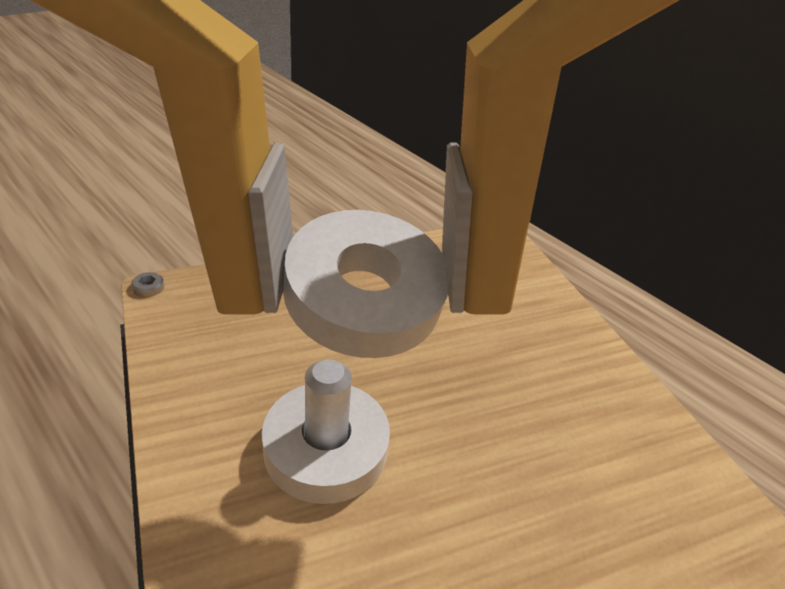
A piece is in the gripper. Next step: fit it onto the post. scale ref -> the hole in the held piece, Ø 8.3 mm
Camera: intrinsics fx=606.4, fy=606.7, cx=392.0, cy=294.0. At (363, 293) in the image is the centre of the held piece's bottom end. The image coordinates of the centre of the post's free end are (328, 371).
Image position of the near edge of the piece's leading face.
(360, 358)
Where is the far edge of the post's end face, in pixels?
(329, 359)
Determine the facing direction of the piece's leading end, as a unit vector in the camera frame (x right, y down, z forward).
[-0.18, 0.65, 0.74]
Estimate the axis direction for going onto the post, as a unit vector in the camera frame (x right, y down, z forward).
[-0.09, 0.76, 0.64]
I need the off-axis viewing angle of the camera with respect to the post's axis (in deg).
42
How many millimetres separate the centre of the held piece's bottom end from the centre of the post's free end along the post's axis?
16.6 mm
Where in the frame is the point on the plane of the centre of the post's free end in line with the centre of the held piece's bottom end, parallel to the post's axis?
(356, 377)
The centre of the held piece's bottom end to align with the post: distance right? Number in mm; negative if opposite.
-4.3
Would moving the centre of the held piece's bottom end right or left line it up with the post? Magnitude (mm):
4.3 mm left
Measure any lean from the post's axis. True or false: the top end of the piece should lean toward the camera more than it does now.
False
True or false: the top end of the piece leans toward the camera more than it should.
True
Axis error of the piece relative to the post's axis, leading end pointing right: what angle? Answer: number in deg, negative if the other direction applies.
-5
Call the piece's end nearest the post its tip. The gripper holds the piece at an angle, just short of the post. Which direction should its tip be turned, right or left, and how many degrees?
Right, 5 degrees
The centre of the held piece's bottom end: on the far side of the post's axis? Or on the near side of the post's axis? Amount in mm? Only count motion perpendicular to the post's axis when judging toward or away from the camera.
1.0 mm to the near side
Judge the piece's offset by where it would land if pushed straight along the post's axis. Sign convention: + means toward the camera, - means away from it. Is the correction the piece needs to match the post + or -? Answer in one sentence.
The correction is -.
